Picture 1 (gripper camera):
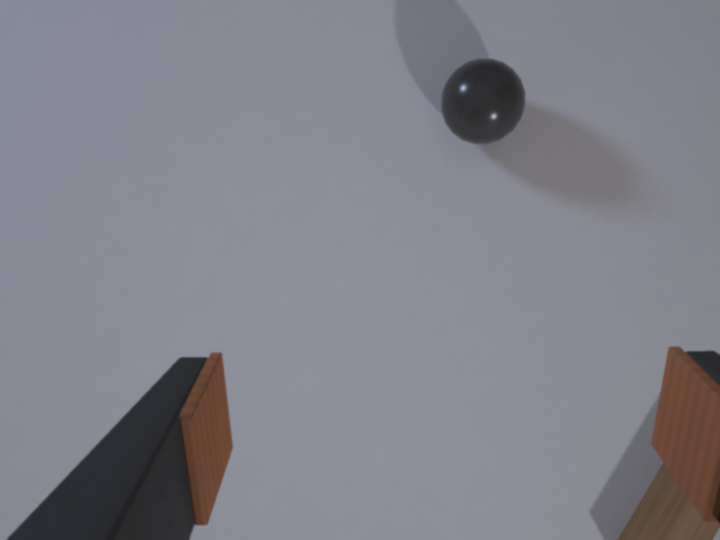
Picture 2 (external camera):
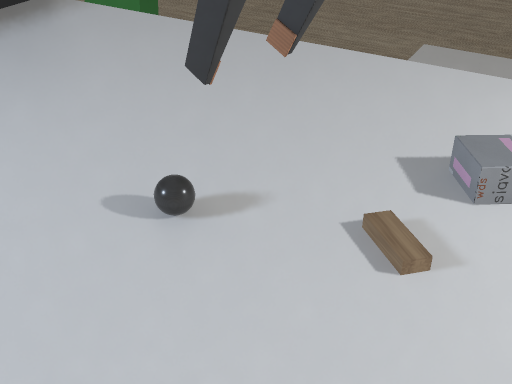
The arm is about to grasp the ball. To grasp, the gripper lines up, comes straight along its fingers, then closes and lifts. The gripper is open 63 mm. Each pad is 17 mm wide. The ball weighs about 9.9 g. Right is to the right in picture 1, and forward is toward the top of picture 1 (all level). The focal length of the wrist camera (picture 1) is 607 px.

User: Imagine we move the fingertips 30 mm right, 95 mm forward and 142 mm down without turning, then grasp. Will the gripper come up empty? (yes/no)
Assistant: no
